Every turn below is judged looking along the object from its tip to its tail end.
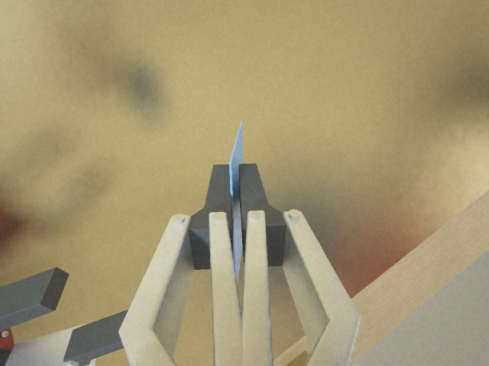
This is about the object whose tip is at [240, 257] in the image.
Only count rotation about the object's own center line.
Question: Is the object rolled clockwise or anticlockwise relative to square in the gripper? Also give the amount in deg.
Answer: Anticlockwise, 8 deg
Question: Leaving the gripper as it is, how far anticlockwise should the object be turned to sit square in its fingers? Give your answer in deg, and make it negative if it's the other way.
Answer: -8
